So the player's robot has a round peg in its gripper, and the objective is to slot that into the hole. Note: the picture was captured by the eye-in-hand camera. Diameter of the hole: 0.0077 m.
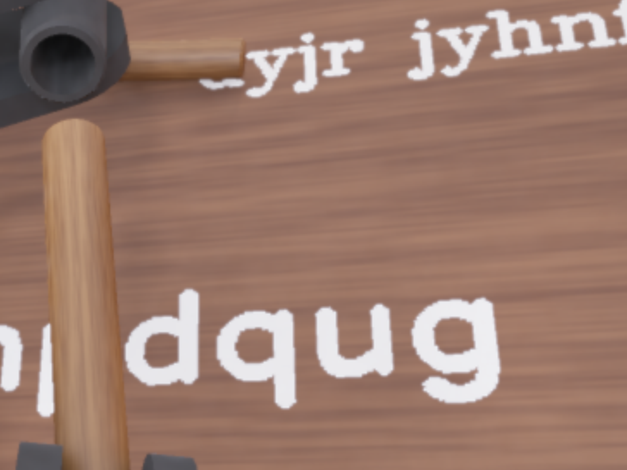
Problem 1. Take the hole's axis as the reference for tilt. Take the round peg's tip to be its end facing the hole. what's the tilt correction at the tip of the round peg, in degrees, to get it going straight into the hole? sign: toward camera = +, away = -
-8°
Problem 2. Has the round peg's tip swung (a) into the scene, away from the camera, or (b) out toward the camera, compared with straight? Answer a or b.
b
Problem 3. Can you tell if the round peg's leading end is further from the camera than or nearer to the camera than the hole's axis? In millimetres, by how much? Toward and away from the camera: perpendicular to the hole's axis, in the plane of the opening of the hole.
Further, 0.8 mm
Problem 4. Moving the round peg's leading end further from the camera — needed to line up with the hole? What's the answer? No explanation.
No
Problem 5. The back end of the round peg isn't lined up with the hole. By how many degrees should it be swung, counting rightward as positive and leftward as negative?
-4°
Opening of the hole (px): (62, 65)
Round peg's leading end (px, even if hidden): (73, 139)
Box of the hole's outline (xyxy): [30, 33, 95, 95]
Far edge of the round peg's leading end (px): (71, 159)
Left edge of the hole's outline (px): (29, 64)
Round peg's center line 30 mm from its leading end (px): (87, 376)
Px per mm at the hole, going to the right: 8.6
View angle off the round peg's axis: 46°
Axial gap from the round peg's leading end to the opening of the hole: 12.0 mm
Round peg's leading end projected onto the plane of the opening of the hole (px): (75, 72)
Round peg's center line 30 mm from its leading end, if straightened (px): (66, 351)
